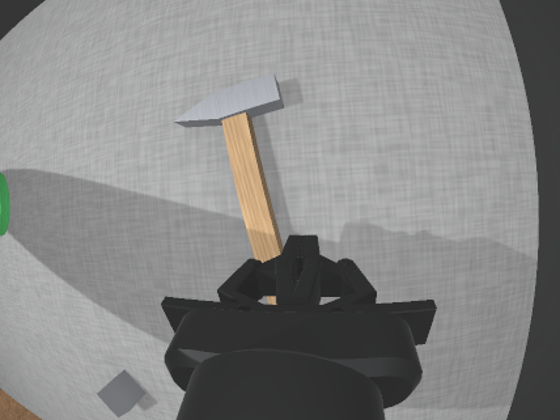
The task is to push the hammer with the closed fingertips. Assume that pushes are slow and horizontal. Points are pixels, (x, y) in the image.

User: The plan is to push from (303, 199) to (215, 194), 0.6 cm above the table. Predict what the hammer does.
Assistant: It slides, and turns clockwise by about 40° (seen from above).
